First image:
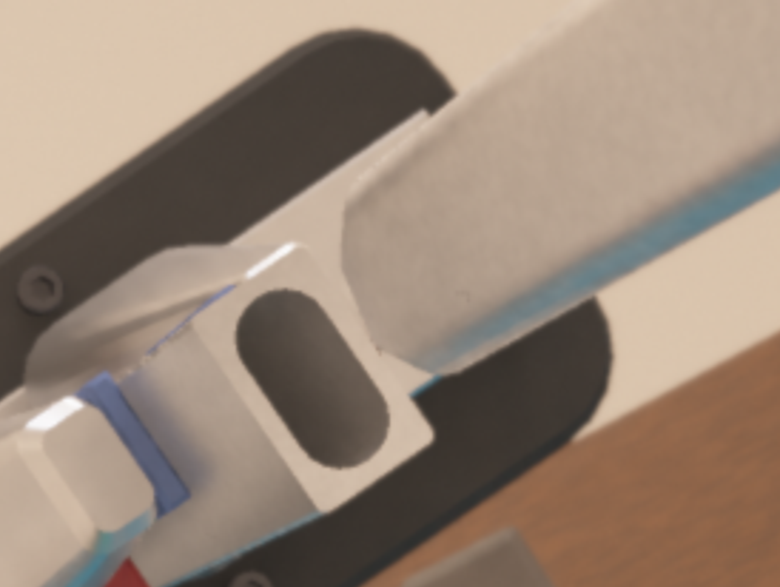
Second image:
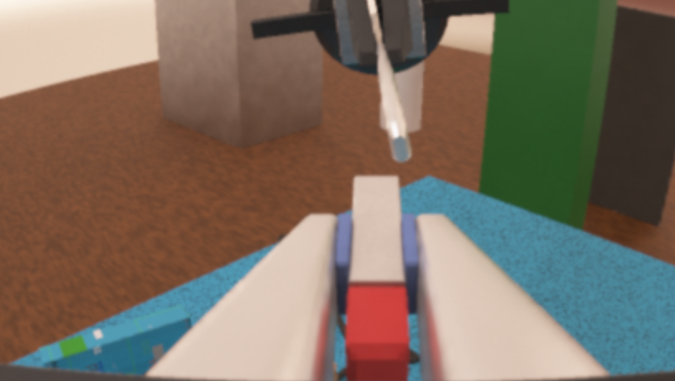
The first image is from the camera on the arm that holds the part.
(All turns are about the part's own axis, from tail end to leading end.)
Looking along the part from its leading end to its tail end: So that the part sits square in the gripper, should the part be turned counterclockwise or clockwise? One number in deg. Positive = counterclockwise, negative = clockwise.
-5

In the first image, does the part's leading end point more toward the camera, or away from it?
Away

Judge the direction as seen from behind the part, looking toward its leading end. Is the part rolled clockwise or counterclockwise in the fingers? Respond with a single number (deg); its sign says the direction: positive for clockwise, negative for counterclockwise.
+5

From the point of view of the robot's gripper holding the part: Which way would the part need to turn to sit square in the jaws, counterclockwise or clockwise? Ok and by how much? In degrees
5° counterclockwise
